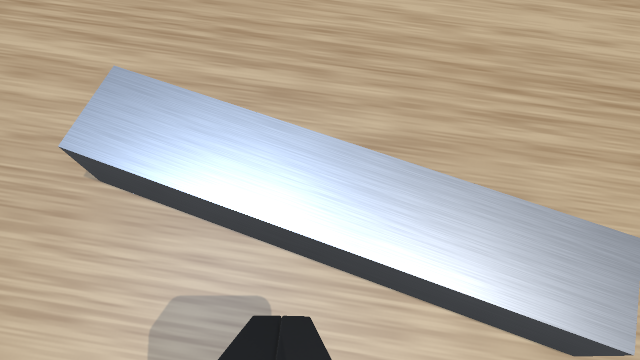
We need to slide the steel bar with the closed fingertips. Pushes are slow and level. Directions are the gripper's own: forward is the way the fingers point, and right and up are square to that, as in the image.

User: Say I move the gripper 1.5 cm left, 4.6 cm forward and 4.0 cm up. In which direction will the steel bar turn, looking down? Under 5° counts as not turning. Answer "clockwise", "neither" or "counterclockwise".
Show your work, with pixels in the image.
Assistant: The push goes from (281, 324) to (246, 139).
In the image, it goes mostly up.
The center of mass is at (336, 206).
The push's line passes left of the center of mass.
Pushing up, left of the center of mass, turns it clockwise.
Answer: clockwise
